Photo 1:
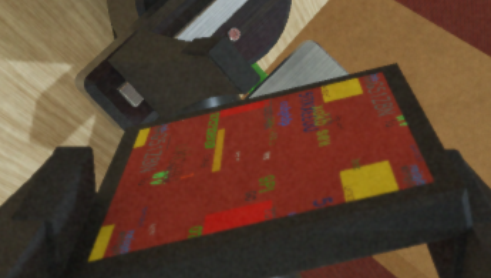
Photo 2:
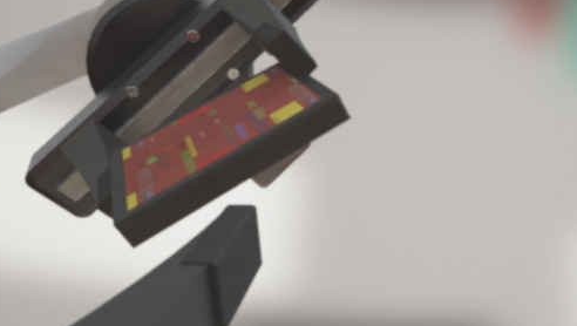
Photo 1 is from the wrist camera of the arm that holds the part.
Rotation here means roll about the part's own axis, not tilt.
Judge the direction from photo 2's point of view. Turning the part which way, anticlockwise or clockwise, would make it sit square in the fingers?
anticlockwise

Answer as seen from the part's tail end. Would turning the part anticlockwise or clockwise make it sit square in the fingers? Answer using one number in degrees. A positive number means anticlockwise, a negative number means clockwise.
-15
